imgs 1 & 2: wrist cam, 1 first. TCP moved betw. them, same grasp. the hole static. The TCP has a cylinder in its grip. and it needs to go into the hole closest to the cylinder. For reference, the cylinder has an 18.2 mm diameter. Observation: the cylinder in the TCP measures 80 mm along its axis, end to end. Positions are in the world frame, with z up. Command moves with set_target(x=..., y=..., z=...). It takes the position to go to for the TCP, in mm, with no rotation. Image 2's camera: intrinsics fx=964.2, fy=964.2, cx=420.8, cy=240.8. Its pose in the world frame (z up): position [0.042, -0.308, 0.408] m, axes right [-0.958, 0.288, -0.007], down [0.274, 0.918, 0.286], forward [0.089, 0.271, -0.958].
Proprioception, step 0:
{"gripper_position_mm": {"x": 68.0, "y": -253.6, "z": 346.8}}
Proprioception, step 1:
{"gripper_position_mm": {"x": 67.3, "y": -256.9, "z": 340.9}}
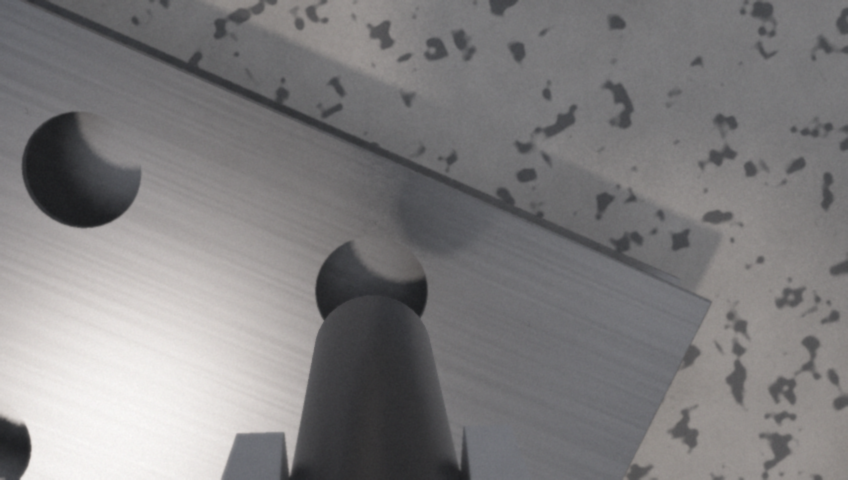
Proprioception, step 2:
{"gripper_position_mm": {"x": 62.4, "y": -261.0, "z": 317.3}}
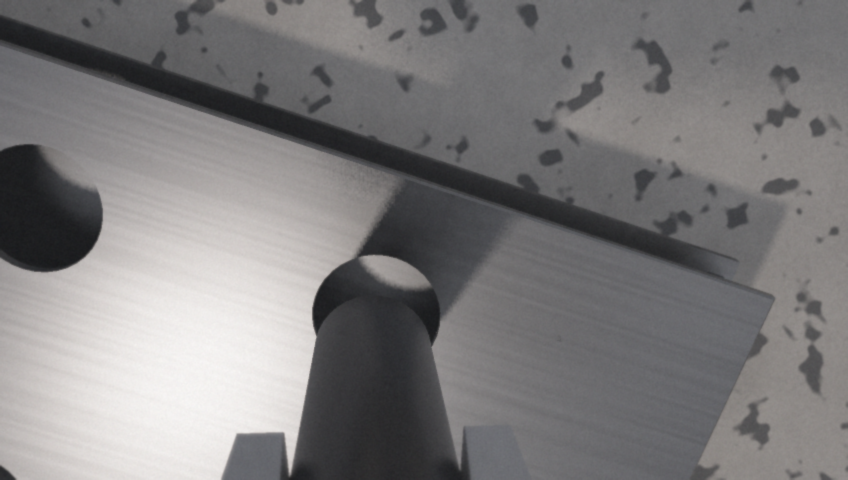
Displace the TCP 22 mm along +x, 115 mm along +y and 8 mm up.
set_target(x=84.4, y=-146.0, z=325.3)

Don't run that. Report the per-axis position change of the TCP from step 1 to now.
{"x": -4.9, "y": -4.1, "z": -23.6}
